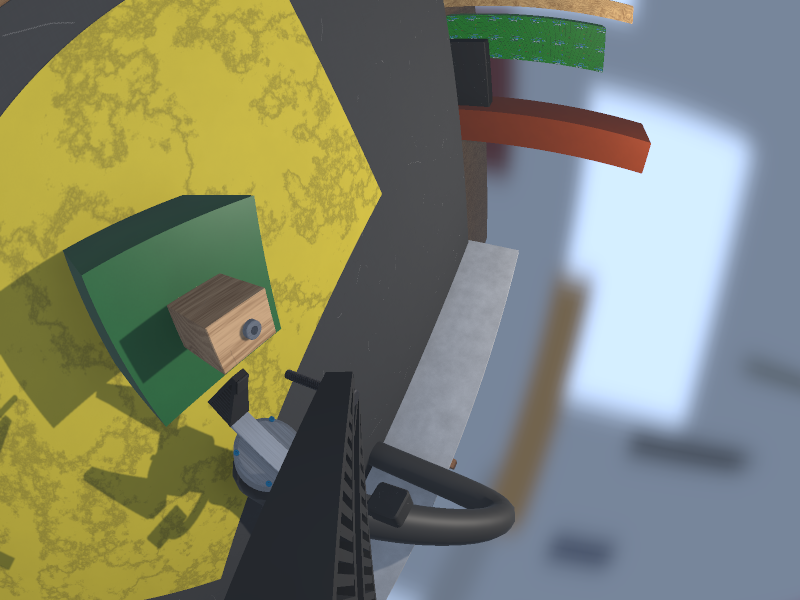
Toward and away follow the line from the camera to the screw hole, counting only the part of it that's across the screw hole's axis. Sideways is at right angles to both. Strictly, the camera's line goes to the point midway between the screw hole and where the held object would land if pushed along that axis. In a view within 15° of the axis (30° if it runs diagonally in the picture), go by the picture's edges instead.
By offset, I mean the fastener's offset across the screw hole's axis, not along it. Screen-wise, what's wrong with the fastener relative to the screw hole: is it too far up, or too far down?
It's too far down on the screen.
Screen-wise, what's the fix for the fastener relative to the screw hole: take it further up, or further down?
Take it further up on the screen.
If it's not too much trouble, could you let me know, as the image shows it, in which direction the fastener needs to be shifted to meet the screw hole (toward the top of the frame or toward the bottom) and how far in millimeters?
Toward the top of the frame, 10 mm
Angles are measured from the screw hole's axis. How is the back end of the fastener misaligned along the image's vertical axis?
Tilted up
